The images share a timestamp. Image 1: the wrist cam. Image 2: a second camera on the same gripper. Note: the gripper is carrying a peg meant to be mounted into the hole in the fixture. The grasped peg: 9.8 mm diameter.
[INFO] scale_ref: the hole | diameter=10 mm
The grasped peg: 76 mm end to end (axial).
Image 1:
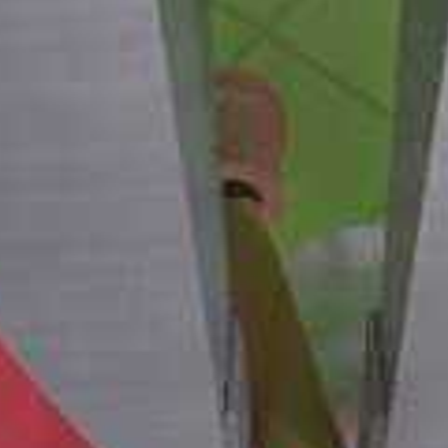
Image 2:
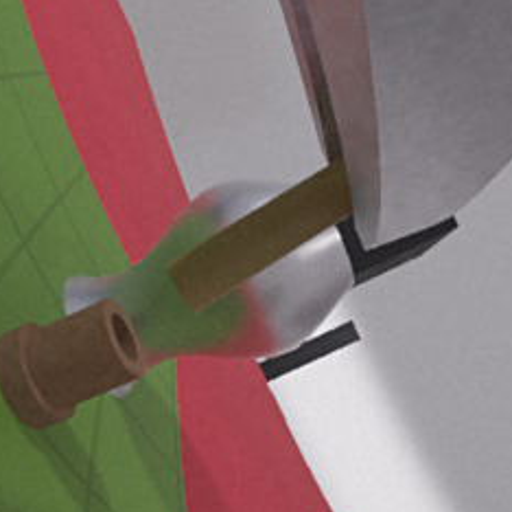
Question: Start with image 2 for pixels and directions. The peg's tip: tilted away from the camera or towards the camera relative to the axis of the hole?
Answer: towards
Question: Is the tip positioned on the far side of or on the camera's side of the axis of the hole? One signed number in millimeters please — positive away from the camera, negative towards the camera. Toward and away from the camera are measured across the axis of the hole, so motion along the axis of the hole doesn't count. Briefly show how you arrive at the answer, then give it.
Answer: Image 2: tip at (180, 289), hole at (124, 337)
Image 1: tip at (229, 224), hole at (231, 204)
Let g be the gap along the axis, d the offset away from image 2's camera, and s the offset downward in image 2
s ≈ -3.8 mm
In image 2 it looks 12.2 mm out along the axis: 0.95 g + 0.31 d + 0.01 s = 12.2
In image 1 it looks 2.9 mm out along the axis: 0.63 g + 0.69 d + 0.36 s = 2.9
Solving: g = 15.5 mm, d = -7.9 mm
Answer: -7.9
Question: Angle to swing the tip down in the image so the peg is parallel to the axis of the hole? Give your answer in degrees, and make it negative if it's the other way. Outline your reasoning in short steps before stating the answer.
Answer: Tip at (180, 289)
30 mm back along its center line: (323, 199)
If it were straight, that would be at (338, 220)
The difference has a component of 25.5 px up in the image
At about 5.67 px/mm, that's 25.5 / 5.67 = 4.5 mm
Its tail end leans asin(4.5 / 30) = 9° that way, so its tip points down in the image
Answer: -9
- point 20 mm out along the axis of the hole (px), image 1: (235, 292)
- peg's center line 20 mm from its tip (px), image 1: (261, 327)
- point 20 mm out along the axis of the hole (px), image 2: (217, 296)
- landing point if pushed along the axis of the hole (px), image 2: (103, 323)
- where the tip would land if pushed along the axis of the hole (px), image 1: (227, 159)
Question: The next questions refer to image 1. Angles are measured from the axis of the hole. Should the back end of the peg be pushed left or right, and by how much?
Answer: Left, 10°
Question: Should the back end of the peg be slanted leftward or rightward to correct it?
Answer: It should be slanted leftward.
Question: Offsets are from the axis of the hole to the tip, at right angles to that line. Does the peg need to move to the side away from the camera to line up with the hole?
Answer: Yes
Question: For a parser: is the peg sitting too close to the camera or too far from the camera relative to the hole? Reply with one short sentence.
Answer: It is too close to the camera.
